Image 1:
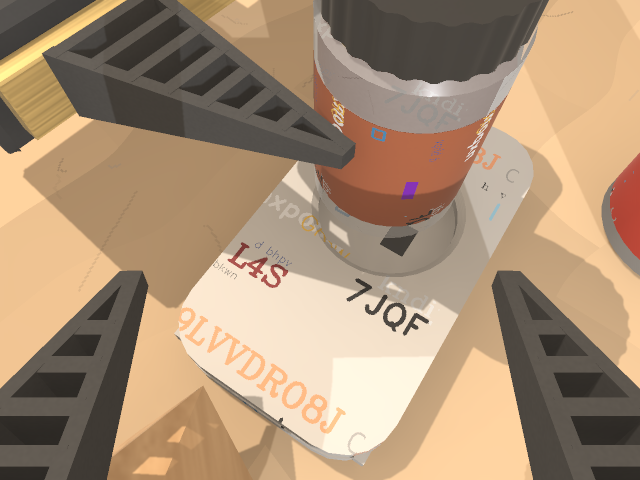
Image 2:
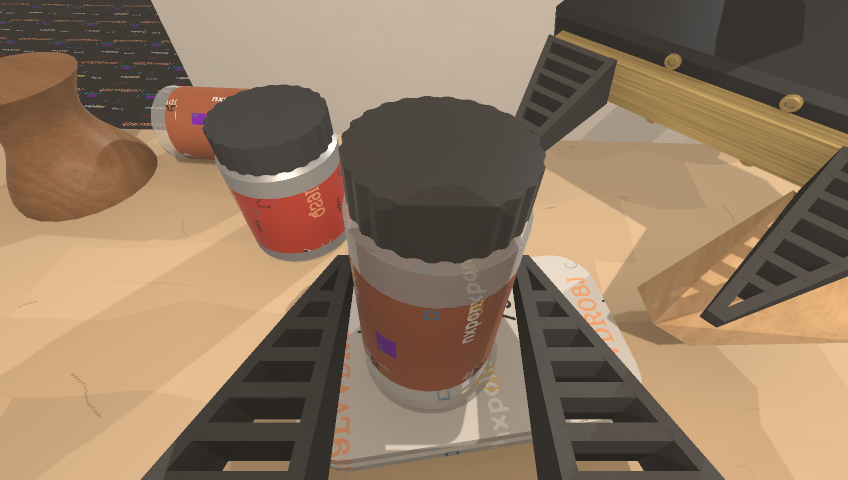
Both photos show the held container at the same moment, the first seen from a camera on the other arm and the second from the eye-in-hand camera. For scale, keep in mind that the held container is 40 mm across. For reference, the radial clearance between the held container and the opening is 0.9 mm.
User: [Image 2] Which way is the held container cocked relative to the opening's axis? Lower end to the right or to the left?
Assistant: Left
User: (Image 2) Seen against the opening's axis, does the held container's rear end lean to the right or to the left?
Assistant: Right
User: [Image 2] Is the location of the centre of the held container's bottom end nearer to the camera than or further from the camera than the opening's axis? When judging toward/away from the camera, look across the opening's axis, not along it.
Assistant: Nearer
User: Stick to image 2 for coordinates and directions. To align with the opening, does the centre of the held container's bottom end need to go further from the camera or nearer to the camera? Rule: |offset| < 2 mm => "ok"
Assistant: Further
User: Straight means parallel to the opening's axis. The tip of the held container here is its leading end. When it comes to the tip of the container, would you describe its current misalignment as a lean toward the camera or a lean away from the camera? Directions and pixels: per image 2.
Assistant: Toward
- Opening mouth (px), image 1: x=388, y=206
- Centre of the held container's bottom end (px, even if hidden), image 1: x=385, y=176
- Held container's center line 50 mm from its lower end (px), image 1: x=415, y=45
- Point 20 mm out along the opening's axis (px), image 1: x=397, y=167
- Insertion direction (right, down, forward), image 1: [-0.01, 0.46, 0.89]
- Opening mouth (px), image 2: x=431, y=344
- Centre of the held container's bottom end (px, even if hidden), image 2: x=427, y=340
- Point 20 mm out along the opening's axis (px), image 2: x=430, y=315
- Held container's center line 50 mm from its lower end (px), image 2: x=435, y=232
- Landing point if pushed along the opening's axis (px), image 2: x=427, y=354
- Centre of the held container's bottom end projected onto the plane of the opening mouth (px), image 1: x=381, y=196
